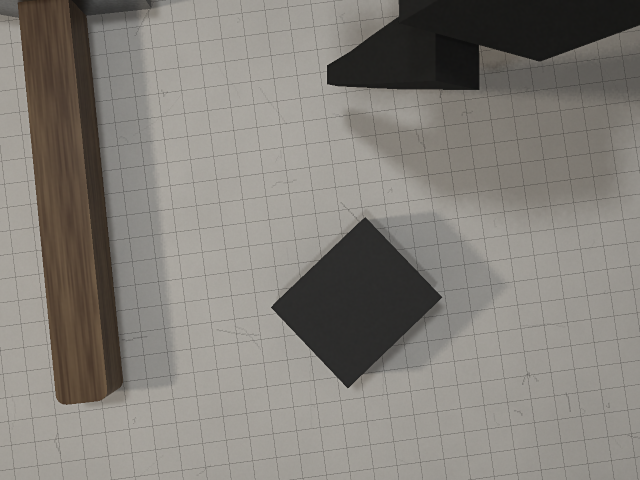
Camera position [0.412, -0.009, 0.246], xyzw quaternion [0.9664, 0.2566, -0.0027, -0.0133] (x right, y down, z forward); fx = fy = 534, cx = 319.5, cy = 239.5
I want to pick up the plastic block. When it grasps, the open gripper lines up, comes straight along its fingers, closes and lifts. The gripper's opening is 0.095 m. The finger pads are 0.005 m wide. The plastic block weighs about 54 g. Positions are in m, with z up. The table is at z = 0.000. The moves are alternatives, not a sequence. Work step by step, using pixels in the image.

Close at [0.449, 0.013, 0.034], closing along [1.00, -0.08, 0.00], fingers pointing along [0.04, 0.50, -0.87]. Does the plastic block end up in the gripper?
Open fingertips: [328, 185] and [526, 320]
Their height above the table: 0.034 m
Way in: clear.
Between the pads: nothing. They close 0.019 m to the side of it.
Answer: No

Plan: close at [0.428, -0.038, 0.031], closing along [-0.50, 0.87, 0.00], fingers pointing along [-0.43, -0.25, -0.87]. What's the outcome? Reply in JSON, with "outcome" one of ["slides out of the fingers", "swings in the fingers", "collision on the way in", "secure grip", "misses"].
Open fingertips: [317, 218] and [317, 456]
Their height above the table: 0.031 m
Way in: clear.
Between the pads: nothing. They close 0.007 m short of it.
Answer: {"outcome": "misses"}
